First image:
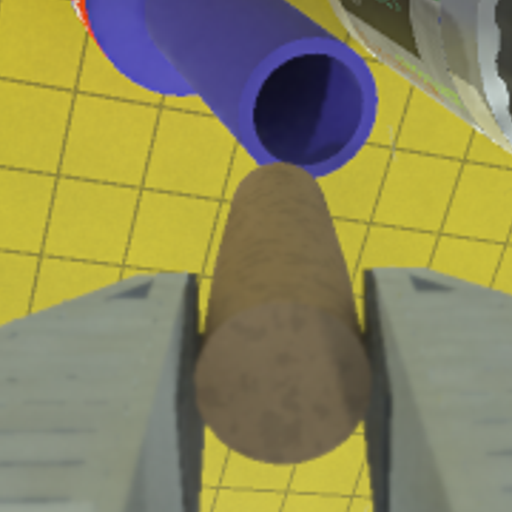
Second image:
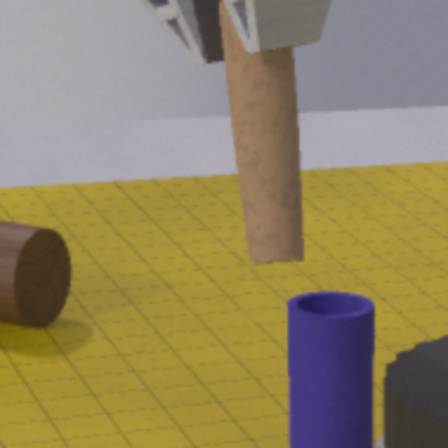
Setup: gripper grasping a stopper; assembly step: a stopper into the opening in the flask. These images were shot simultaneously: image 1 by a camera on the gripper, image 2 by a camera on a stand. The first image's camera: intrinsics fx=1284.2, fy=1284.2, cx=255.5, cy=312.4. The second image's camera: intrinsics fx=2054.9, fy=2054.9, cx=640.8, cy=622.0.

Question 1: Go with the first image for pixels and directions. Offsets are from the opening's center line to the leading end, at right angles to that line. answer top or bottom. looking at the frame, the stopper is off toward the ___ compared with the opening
bottom
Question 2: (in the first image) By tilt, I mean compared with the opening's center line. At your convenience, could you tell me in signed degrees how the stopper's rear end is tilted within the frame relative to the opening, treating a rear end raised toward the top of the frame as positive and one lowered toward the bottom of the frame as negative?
+6°
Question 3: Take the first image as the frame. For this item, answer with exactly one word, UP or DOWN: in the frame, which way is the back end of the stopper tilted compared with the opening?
UP
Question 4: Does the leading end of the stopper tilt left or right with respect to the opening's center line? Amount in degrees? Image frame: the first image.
17° right
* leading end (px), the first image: (278, 208)
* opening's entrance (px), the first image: (308, 110)
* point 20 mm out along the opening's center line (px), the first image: (376, 173)
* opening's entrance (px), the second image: (330, 304)
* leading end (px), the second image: (277, 261)
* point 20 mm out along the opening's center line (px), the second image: (330, 197)
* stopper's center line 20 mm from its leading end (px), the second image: (267, 149)
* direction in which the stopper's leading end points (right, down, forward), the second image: [0.06, 0.99, 0.16]
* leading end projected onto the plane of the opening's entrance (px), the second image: (277, 302)
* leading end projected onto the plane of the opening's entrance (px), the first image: (257, 182)
